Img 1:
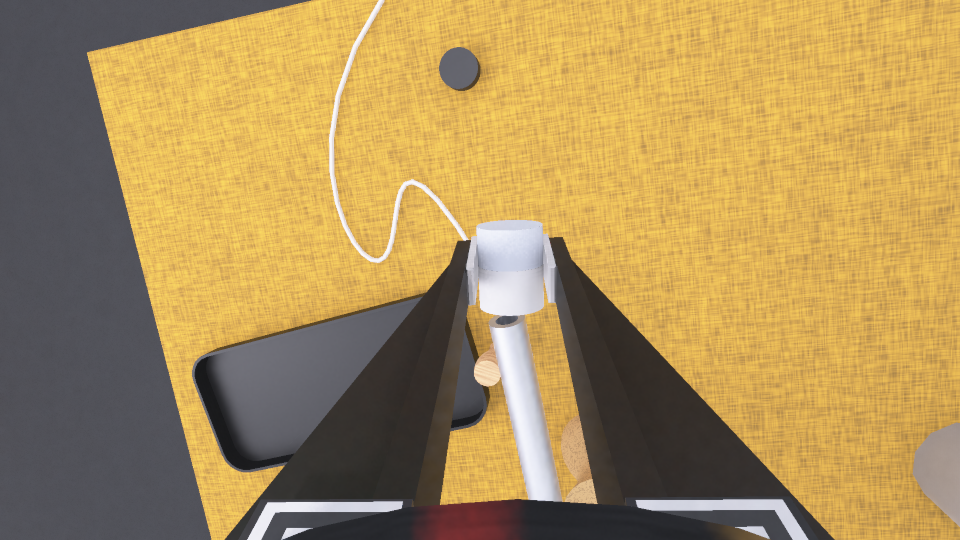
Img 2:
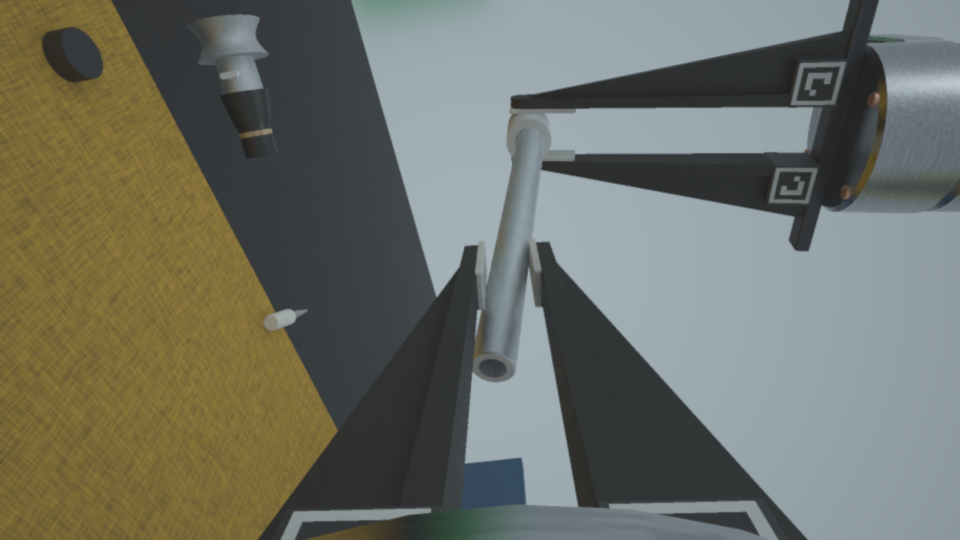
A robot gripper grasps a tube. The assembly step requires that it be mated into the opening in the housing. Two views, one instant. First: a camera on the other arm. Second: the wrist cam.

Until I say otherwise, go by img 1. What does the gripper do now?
Tilt the tube's rear end 9.3° to the left and 5.0° nearer to the camera, pivoting on its tip. Move the tube 1.6 mm to the right and 0.9 mm further from the camera. Then slide it straight in.
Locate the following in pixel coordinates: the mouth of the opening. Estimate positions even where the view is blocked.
[511, 305]
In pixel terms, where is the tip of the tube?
[506, 319]
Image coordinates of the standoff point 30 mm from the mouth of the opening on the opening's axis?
[514, 398]
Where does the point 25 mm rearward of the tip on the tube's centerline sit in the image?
[522, 392]
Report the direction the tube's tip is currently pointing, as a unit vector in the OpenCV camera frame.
[-0.21, -0.93, -0.31]
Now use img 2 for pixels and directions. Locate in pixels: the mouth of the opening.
[528, 141]
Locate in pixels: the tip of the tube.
[531, 140]
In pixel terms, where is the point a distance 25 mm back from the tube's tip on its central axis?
[526, 170]
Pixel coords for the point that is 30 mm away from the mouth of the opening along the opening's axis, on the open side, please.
[529, 165]
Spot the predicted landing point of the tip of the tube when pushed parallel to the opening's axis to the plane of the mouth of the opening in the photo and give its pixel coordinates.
[530, 137]
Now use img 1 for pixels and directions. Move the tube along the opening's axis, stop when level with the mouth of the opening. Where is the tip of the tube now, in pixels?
[506, 306]
